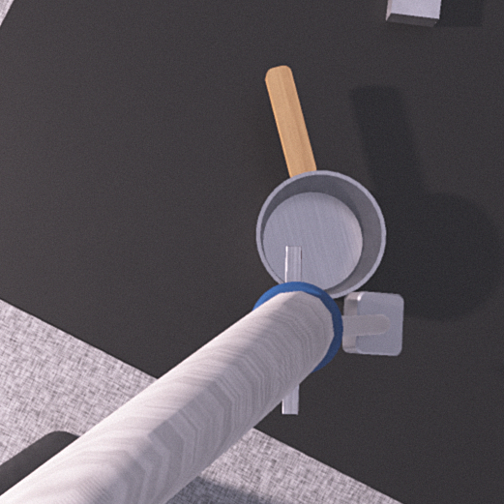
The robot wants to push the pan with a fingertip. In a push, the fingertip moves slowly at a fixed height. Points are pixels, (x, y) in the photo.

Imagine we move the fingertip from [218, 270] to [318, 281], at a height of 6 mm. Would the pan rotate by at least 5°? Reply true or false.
true
